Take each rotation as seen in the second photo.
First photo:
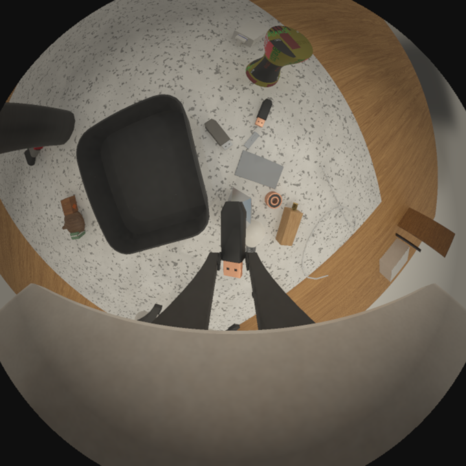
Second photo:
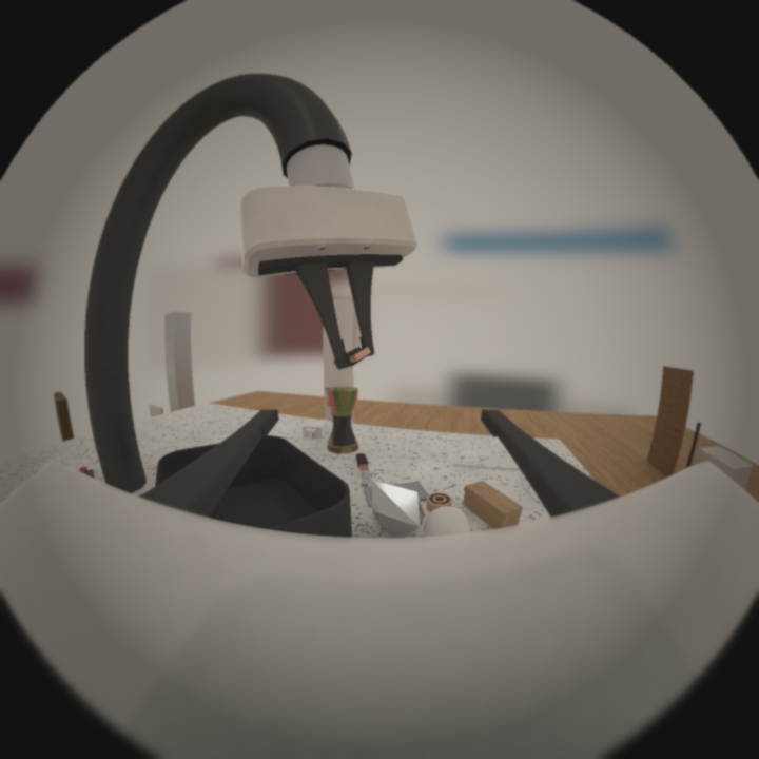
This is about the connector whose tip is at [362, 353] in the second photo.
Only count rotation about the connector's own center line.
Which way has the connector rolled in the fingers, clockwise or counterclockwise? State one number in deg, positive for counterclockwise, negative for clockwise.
19.2
